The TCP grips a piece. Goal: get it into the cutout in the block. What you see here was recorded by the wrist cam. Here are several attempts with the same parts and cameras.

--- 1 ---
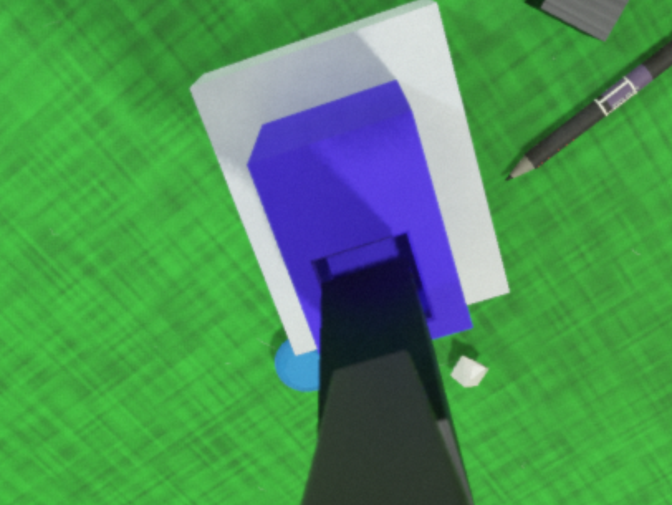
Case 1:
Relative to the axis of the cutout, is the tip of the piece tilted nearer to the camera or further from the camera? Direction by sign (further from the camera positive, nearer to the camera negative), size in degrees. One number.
0
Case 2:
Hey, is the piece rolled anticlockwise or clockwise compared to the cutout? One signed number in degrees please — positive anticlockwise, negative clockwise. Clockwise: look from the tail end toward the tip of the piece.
0
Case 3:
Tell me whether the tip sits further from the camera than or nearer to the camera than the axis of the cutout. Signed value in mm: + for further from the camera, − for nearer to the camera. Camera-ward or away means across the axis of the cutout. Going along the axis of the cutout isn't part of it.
0.0
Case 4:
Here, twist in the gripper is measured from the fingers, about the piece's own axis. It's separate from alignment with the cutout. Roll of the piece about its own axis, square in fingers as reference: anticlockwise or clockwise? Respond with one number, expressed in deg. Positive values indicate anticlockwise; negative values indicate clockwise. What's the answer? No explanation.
0
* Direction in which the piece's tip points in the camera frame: [-0.01, -0.43, 0.90]

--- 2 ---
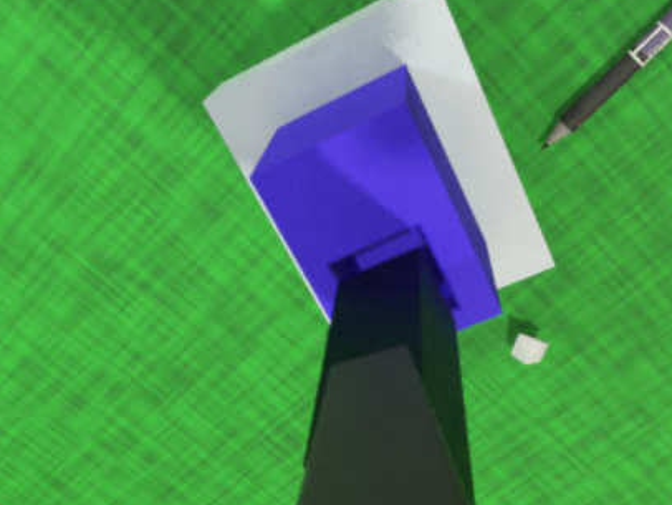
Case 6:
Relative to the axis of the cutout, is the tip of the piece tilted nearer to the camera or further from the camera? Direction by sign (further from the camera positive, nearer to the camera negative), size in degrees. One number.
0
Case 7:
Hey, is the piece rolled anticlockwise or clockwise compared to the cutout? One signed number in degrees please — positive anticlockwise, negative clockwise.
0
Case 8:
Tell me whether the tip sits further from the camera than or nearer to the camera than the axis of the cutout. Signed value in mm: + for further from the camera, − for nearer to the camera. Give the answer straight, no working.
-0.4
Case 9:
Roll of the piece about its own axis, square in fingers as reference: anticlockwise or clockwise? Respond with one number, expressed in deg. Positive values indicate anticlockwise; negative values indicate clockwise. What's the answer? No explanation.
9
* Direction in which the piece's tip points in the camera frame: [0.08, -0.47, 0.88]

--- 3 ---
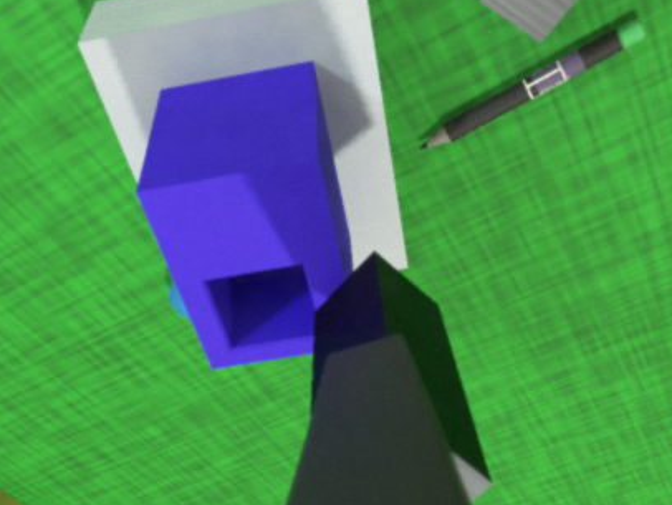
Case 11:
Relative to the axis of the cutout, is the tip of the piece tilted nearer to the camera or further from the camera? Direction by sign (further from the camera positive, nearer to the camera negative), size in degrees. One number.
18
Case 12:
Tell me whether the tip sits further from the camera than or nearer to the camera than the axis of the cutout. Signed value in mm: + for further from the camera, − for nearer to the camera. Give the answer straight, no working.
-6.7
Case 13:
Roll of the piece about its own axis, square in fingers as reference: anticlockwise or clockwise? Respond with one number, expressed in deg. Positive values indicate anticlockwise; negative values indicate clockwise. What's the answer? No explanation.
30
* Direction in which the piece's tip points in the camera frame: [-0.01, -0.43, 0.90]

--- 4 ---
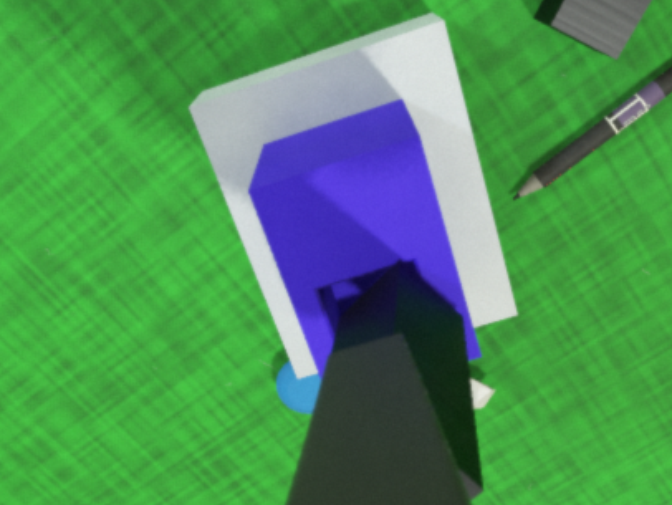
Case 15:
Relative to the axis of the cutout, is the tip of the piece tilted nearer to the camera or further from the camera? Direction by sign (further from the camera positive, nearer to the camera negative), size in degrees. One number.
3
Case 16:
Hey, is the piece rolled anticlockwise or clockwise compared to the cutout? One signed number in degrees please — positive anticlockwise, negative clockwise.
30
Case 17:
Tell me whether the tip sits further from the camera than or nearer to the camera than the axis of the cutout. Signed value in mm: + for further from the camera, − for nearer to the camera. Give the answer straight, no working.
-0.9
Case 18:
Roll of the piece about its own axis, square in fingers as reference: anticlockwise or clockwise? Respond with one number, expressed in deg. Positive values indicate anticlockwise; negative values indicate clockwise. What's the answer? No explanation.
30
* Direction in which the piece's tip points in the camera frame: [0.09, -0.40, 0.91]

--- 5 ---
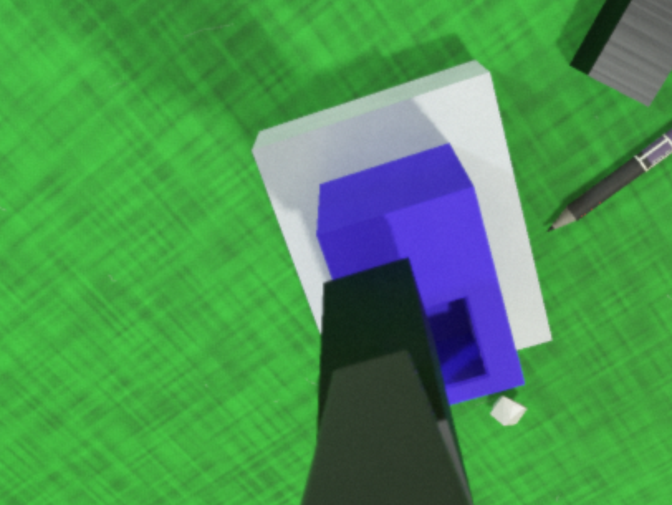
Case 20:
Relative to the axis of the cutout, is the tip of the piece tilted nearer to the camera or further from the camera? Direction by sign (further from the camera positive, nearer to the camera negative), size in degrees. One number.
0
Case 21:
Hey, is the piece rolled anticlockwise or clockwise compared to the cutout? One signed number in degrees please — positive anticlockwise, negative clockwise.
0
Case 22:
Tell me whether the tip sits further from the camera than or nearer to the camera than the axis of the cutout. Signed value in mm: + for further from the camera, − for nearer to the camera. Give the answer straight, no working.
-26.0
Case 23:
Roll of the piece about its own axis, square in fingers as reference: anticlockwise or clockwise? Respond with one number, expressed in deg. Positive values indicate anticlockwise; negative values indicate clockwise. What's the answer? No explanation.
0
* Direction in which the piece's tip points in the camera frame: [-0.01, -0.44, 0.90]

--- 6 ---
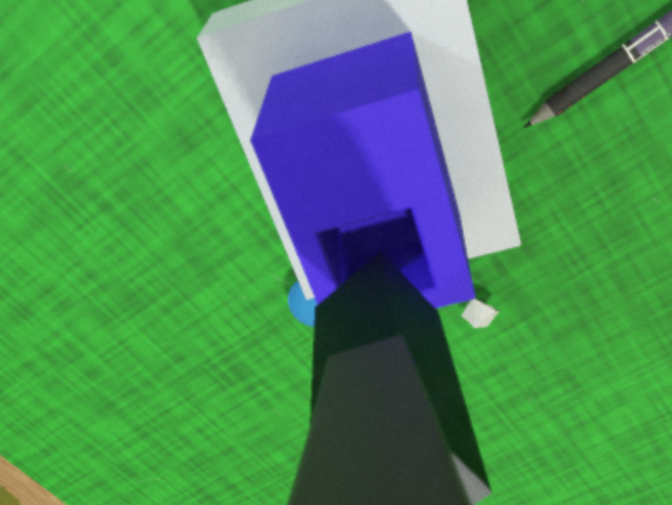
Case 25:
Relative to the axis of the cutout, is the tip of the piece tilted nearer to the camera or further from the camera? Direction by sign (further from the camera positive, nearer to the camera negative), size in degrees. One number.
10
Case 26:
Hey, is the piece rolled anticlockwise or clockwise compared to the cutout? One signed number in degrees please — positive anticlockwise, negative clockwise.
25
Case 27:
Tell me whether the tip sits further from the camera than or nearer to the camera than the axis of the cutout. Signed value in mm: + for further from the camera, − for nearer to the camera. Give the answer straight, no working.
3.9
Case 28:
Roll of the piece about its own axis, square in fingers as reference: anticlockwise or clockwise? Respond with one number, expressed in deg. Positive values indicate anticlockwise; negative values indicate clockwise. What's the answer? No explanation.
25
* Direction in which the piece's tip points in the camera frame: [-0.01, -0.43, 0.90]

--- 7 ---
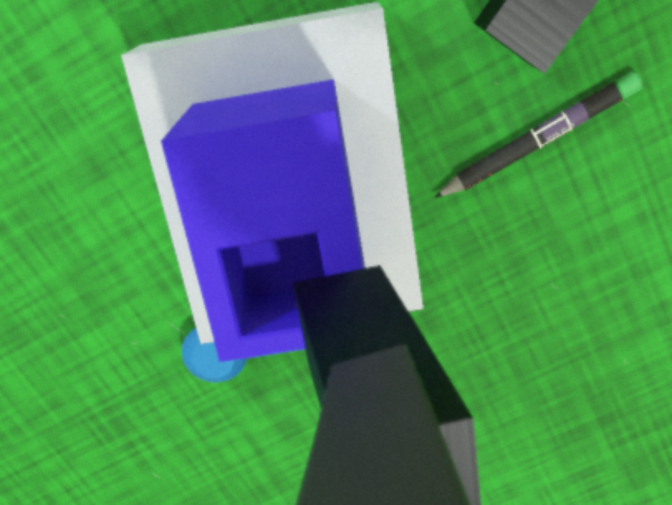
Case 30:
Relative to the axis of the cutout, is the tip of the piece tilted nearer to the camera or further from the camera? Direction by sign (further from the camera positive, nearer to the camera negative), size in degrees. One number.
2
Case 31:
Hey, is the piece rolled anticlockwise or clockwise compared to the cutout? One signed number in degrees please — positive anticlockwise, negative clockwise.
-1
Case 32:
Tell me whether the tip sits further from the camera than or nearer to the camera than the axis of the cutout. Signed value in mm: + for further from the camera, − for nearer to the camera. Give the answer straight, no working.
2.5
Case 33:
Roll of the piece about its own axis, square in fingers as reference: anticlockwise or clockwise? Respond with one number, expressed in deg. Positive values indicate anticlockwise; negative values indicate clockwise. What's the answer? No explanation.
-9
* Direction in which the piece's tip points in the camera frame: [-0.16, -0.41, 0.90]

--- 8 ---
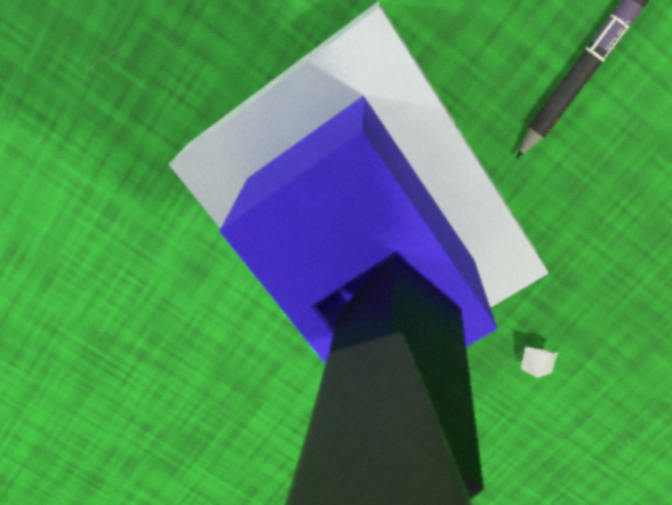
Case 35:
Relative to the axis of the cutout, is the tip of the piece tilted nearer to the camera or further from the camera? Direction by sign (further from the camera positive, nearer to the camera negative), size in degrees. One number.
0
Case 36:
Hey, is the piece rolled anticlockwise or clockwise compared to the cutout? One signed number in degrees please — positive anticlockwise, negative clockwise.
14
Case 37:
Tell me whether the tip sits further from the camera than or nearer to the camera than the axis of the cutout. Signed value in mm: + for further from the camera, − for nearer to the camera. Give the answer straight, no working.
-2.7
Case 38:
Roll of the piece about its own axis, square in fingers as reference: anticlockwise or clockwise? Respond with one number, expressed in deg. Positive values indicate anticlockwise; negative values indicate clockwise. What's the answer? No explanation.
32
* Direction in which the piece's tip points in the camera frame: [0.08, -0.43, 0.90]
